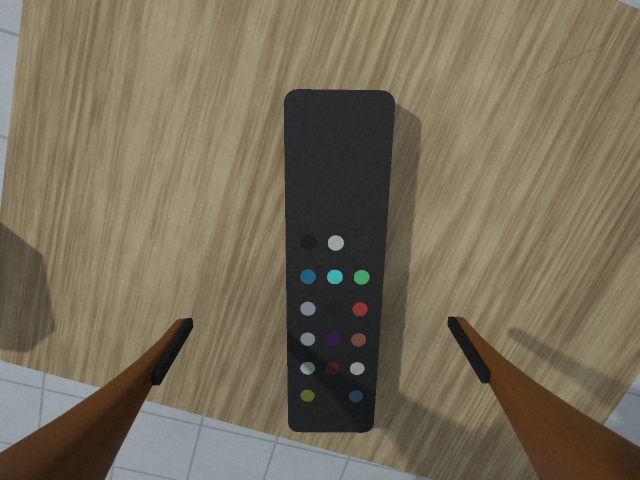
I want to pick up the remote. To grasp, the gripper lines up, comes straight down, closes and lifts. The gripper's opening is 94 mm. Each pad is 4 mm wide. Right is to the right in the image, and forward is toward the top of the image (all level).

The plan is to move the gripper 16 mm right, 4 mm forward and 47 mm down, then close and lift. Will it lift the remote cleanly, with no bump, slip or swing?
Yes.
